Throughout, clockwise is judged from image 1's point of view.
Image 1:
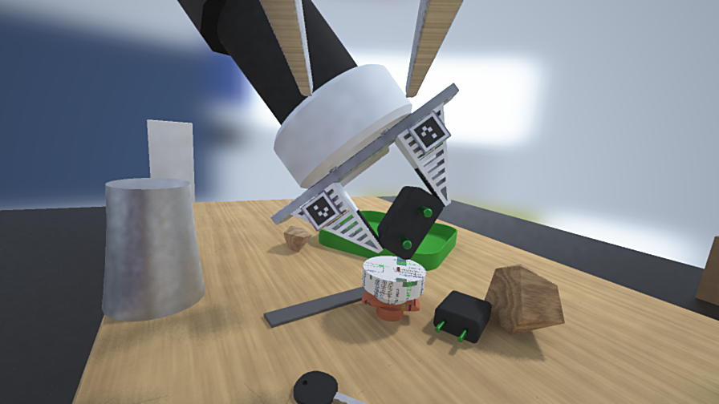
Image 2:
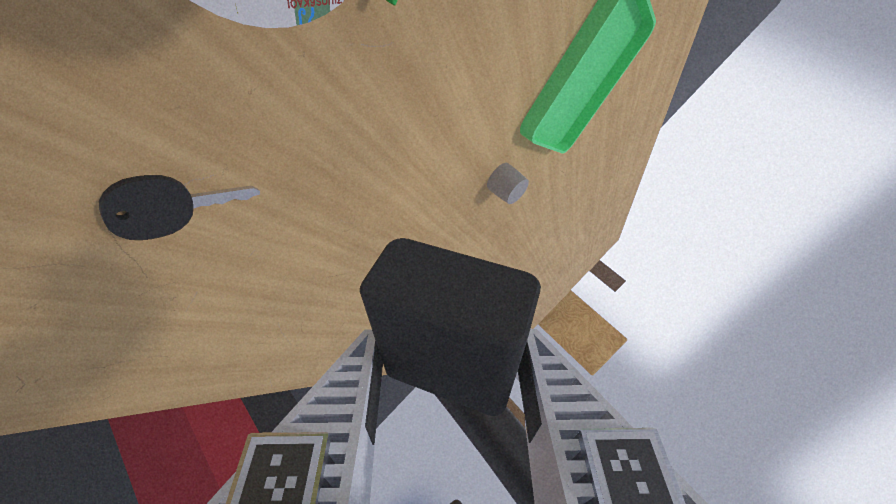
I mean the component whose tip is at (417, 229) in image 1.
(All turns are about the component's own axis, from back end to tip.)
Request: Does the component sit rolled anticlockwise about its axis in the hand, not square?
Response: Yes
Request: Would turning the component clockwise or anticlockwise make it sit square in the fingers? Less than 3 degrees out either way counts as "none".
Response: Clockwise
